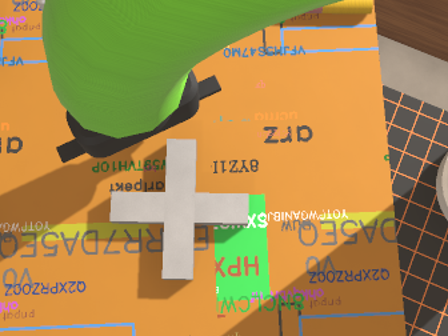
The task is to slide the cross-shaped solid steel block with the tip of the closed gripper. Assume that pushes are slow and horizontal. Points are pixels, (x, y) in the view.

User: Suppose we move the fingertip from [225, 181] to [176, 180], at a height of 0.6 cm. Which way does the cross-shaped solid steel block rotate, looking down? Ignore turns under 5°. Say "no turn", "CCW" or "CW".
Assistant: CCW
